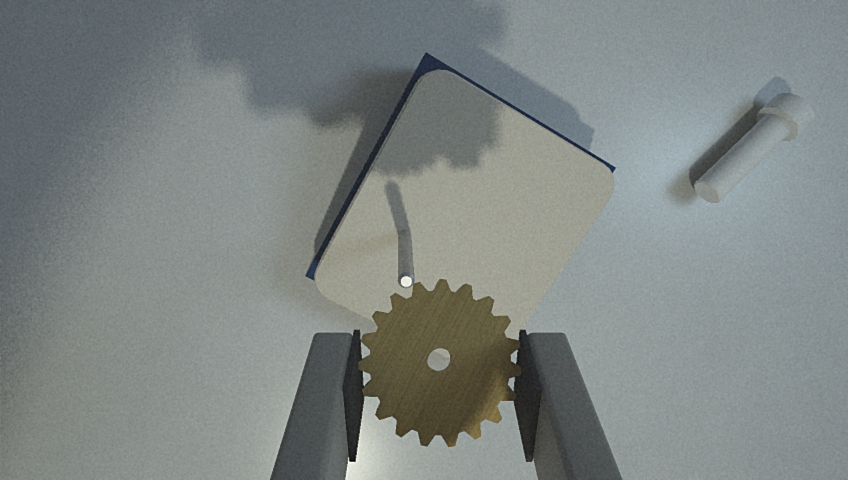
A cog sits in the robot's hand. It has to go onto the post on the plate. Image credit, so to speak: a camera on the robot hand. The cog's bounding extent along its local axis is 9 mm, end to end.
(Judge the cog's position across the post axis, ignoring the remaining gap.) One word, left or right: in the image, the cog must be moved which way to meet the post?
left
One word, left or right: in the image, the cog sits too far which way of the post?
right
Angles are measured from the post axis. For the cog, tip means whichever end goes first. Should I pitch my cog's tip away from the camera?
No.
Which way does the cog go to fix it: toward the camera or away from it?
Toward the camera, 2.3 mm.
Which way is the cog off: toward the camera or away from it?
Away from the camera, 2.3 mm.
